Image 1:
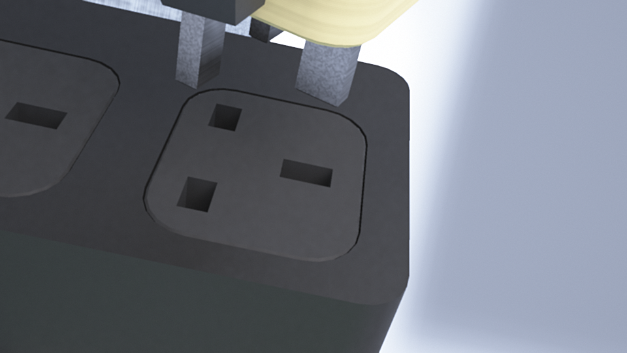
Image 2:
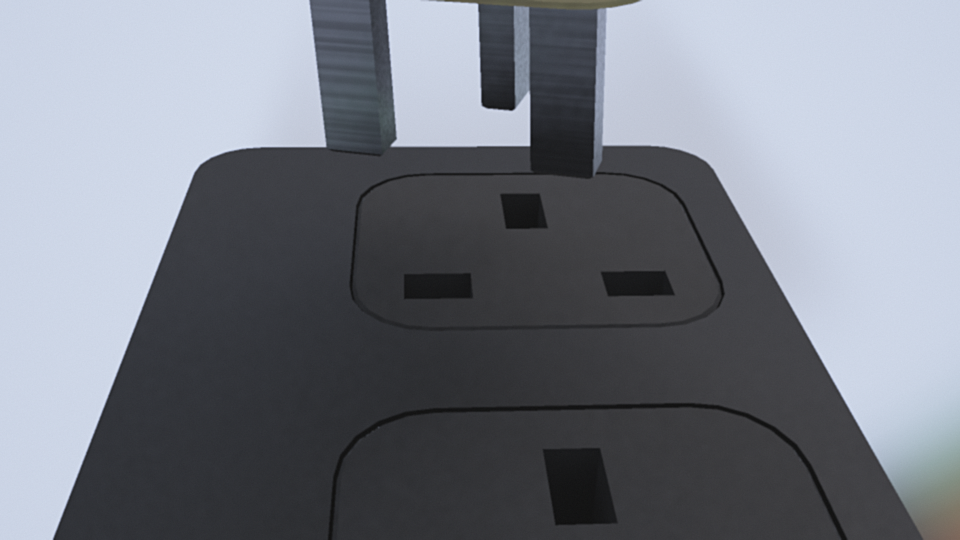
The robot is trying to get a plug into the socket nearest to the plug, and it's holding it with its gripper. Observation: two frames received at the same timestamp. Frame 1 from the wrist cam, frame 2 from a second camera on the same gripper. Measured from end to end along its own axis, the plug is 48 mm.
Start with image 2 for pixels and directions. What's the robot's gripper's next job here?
Tilt the plug's tail end 3 degrees to the right, pivoting on its tip. Roll it 21 degrees anticlockwise, as seen from its tail end. Shift the plug 5.2 mm to the right and 0.6 mm further from the camera. Then slide it straight in.

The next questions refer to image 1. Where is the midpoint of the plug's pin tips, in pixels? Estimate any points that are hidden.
[281, 77]

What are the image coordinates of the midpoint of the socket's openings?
[265, 164]

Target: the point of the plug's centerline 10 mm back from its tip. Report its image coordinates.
[292, 23]

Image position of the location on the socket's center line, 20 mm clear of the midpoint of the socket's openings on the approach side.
[282, 68]

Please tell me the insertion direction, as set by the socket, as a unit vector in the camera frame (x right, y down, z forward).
[-0.18, 0.74, 0.65]

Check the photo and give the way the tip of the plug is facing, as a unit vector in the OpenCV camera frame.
[-0.20, 0.77, 0.61]

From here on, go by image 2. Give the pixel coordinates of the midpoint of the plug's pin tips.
[489, 123]

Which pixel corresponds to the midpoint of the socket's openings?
[529, 241]

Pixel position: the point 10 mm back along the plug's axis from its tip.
[486, 34]

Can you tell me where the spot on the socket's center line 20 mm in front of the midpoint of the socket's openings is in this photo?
[538, 80]

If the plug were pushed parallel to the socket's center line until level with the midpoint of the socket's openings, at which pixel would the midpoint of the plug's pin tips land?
[485, 241]

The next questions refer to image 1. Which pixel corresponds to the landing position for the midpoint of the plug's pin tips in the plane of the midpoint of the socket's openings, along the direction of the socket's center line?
[269, 146]

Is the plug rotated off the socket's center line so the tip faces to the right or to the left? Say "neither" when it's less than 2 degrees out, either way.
neither

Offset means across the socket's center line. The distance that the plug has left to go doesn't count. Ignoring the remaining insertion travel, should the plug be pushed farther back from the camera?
No.

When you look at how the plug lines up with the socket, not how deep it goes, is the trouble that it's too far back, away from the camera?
Yes
